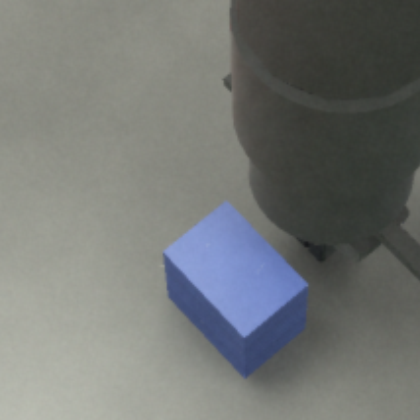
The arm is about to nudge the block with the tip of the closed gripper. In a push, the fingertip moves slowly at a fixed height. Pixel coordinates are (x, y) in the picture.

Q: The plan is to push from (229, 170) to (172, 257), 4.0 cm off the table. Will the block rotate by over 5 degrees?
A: Yes.
